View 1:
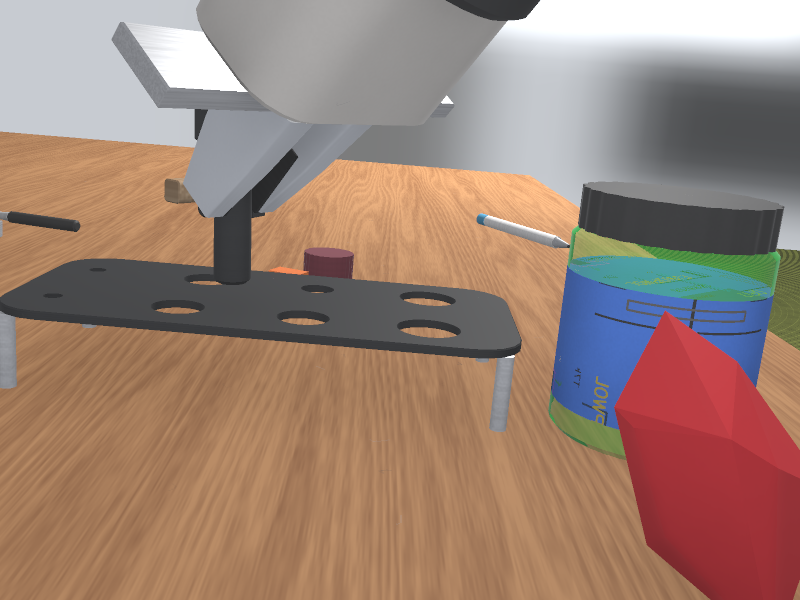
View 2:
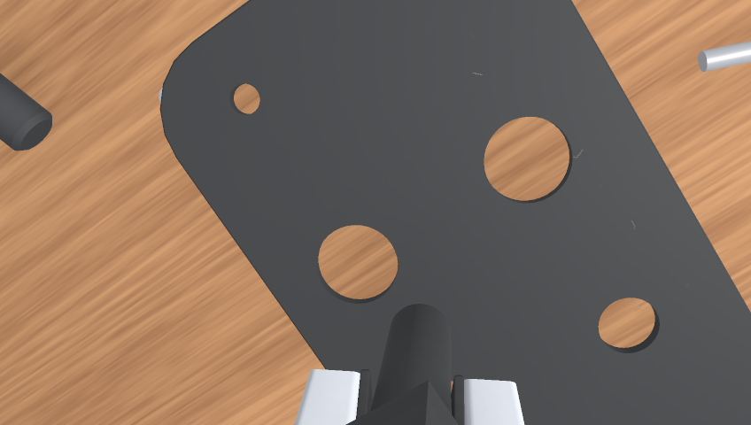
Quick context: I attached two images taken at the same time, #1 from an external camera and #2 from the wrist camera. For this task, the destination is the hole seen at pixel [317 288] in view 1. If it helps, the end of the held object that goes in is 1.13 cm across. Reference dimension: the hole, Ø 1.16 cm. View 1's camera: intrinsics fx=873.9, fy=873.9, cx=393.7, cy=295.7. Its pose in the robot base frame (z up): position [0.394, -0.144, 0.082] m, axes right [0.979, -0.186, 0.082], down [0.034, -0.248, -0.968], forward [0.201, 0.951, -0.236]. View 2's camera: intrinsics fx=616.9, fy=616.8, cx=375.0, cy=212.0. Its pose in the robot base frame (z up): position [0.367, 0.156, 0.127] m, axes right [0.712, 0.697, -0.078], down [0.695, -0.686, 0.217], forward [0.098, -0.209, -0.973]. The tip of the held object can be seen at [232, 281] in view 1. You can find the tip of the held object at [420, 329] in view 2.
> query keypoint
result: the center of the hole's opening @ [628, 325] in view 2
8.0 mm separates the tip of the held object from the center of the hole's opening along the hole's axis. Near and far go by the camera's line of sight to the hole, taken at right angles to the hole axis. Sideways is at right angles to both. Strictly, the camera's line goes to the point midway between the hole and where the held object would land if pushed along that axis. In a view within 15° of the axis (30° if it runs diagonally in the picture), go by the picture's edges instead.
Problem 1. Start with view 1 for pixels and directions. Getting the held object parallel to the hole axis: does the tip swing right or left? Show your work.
Tip at [232, 281]
20 mm back along its center line: [232, 217]
If it were straight, that would be at [234, 217]
The difference has a component of 1.8 px left
At about 3.35 px/mm, that's 1.8 / 3.35 = 0.5 mm
Its back end leans asin(0.5 / 20) = 1° that way, so its tip points right
Final answer: Left
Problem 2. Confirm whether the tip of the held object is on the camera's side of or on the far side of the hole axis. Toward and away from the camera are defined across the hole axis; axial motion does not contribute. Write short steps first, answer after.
View 1: tip at [232, 281], hole at [317, 288]
View 2: tip at [420, 329], hole at [628, 325]
Let g be the gap along the axis, d the offset away from view 1's camera, and s the offset to the right in view 1
s ≈ -27.8 mm
In view 1 it looks 0.6 mm out along the axis: 0.97 g + 0.23 d + 0.01 s = 0.6
In view 2 it looks -30.1 mm across the axis (right is positive): 1.0 d + 0.02 s = -30.1
Solving: g = 7.9 mm, d = -29.5 mm
Final answer: Camera's side
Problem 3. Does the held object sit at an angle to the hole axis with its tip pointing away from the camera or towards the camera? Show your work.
If it were straight, the held object would be seen about 77° from end-on
It's seen about 75° from end-on
Its back end leans 77 - 75 = 2° towards the camera, so its tip points away from the camera
Final answer: Away
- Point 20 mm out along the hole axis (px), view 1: [321, 232]
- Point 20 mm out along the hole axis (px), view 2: [668, 374]
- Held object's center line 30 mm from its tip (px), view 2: [410, 415]
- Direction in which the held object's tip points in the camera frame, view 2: [0.12, -0.21, 0.97]
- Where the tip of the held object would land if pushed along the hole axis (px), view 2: [420, 313]
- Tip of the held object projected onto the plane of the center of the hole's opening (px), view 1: [231, 306]
